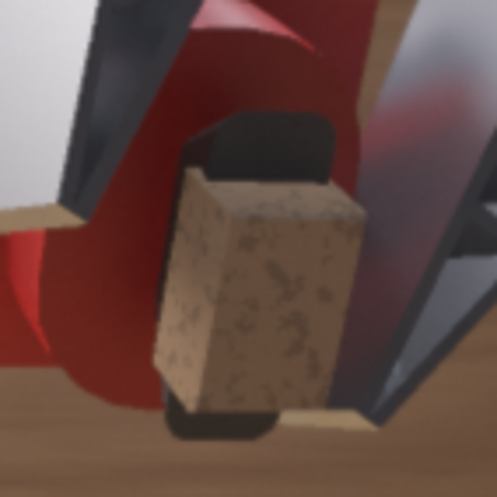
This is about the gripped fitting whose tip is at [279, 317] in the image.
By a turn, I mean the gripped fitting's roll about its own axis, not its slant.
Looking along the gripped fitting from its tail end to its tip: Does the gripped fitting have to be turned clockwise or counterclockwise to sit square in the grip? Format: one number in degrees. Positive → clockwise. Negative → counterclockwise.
-31.9
